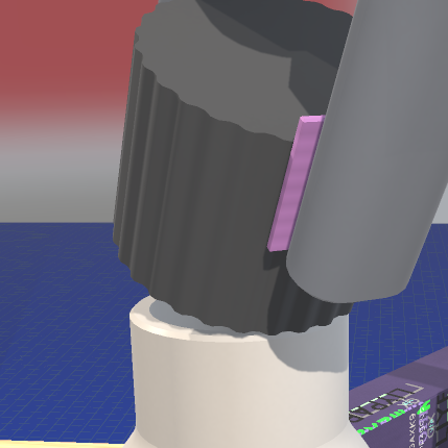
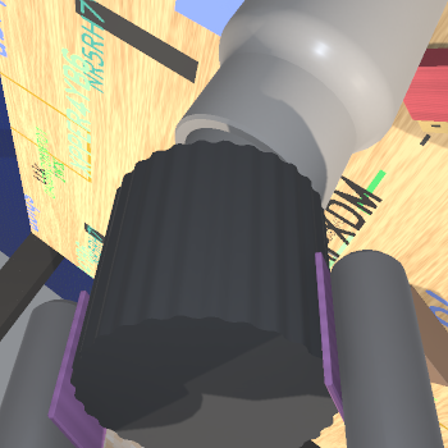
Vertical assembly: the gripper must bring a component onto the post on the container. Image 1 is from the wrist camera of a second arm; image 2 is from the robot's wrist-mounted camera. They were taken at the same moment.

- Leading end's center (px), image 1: (244, 242)
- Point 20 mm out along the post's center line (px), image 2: (186, 268)
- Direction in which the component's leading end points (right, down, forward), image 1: [-0.20, 0.73, 0.65]
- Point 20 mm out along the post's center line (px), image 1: (235, 171)
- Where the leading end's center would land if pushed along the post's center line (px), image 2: (243, 175)
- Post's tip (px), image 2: (242, 177)

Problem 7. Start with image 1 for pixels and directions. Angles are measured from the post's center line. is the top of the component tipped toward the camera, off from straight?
yes
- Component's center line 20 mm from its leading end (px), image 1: (272, 126)
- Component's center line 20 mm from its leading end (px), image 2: (210, 325)
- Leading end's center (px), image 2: (218, 216)
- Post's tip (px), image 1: (239, 304)
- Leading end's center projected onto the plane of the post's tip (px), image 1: (246, 305)

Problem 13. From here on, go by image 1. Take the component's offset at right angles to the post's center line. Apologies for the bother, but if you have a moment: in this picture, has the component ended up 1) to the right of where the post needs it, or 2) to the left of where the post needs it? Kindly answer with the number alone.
1
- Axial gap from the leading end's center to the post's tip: 9.5 mm

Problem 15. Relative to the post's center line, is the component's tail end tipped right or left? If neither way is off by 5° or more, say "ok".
Right

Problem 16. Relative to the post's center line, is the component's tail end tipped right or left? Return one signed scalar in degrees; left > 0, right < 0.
-12

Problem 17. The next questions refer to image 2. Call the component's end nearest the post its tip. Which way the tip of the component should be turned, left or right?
It should be turned to the right.

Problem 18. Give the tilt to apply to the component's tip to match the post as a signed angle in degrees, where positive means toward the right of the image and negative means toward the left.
+22°

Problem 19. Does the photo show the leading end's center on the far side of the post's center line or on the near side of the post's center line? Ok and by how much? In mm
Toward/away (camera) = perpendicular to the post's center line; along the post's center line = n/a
1.1 mm to the near side

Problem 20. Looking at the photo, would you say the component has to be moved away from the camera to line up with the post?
Yes
